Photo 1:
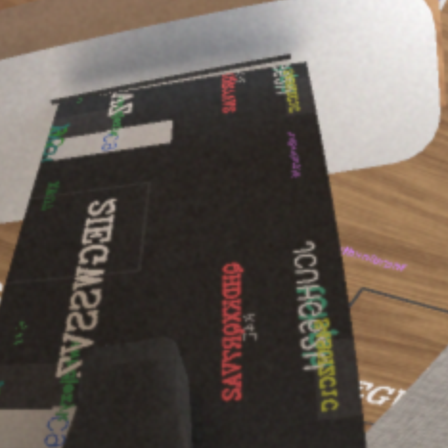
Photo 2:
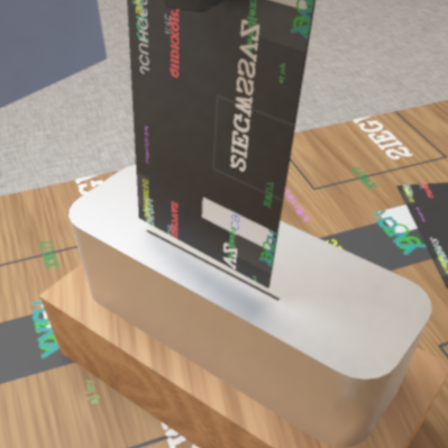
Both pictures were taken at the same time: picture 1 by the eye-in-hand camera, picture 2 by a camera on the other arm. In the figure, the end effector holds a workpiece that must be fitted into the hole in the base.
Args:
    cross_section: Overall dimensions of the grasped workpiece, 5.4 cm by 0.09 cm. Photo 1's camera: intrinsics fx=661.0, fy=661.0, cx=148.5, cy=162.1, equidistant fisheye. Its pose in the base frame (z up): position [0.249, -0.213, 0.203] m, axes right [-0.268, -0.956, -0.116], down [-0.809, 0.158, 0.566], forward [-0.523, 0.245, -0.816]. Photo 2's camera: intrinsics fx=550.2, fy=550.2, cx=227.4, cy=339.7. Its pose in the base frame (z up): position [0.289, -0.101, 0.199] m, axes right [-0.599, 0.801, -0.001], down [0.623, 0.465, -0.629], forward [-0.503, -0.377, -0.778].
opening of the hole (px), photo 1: [166, 79]
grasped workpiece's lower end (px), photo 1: [179, 83]
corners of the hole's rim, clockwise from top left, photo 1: [54, 99], [285, 54], [286, 60], [55, 104]
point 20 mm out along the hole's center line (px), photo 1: [156, 127]
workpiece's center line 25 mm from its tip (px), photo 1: [172, 161]
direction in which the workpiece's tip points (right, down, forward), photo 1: [0.08, -0.66, 0.75]
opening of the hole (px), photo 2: [209, 263]
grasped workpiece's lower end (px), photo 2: [200, 251]
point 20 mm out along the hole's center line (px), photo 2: [207, 212]
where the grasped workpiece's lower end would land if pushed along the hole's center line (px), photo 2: [200, 259]
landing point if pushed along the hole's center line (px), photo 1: [180, 75]
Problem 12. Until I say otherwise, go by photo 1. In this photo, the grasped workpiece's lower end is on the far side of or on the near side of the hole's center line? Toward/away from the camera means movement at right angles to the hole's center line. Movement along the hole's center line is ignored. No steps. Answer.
near side
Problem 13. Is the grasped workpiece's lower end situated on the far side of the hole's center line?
no
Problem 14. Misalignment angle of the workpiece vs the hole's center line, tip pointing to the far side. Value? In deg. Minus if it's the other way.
-6
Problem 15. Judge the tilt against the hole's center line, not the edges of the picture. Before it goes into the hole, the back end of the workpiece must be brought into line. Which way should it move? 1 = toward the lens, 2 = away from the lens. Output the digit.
1
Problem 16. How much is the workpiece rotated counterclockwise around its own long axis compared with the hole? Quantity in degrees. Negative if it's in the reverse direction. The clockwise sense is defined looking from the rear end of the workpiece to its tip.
-2
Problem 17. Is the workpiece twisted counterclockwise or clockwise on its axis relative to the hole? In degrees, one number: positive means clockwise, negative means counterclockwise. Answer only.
2
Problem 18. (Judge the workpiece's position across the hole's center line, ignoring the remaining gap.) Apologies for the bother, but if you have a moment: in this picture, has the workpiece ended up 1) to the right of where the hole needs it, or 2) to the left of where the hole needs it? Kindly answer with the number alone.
1
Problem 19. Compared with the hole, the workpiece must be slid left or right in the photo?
Left
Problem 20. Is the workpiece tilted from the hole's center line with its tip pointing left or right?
left
